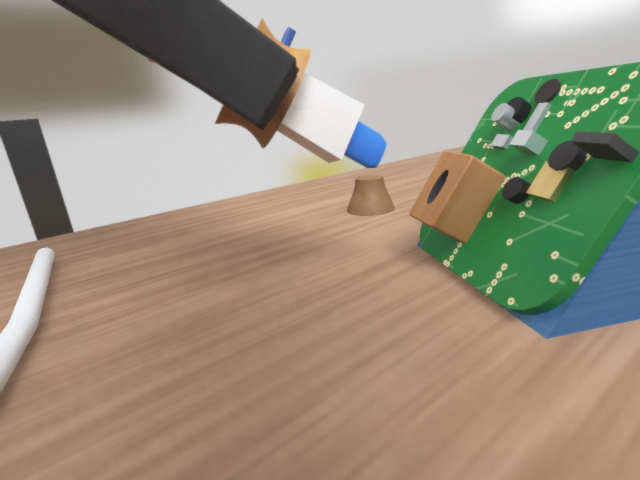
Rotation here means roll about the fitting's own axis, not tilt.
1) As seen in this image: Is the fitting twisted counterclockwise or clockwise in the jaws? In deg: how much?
14.7° counterclockwise

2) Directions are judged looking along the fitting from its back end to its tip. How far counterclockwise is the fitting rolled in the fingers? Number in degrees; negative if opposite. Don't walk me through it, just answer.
14.7

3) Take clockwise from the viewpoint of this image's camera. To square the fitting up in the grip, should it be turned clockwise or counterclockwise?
Clockwise
